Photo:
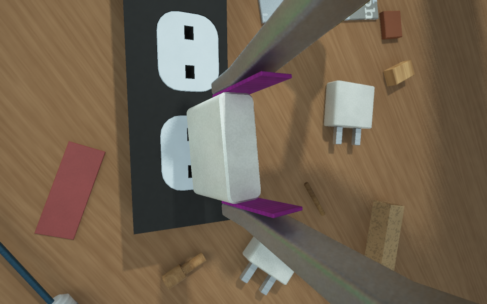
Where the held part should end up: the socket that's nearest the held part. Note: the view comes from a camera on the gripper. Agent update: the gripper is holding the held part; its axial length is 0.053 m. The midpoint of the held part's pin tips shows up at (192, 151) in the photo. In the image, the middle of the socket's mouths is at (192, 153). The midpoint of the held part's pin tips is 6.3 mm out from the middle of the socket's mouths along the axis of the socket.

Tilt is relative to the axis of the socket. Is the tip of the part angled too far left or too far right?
Too far left
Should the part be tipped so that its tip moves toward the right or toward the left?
Its tip should move toward the right.
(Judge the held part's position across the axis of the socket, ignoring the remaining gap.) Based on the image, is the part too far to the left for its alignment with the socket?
Yes
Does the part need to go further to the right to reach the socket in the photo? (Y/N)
Y
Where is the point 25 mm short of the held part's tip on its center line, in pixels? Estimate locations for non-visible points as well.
(211, 149)
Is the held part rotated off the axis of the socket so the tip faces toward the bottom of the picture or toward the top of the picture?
down
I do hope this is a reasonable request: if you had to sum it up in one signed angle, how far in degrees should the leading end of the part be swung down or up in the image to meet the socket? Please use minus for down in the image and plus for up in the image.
+5°
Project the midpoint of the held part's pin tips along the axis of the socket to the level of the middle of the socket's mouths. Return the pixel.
(190, 150)
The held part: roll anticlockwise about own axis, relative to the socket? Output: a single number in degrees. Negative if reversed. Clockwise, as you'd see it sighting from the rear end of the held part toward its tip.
2
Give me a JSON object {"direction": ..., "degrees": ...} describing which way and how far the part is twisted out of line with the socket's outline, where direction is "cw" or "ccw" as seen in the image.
{"direction": "ccw", "degrees": 2}
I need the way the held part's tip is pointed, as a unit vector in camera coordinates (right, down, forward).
[-0.53, 0.03, 0.85]
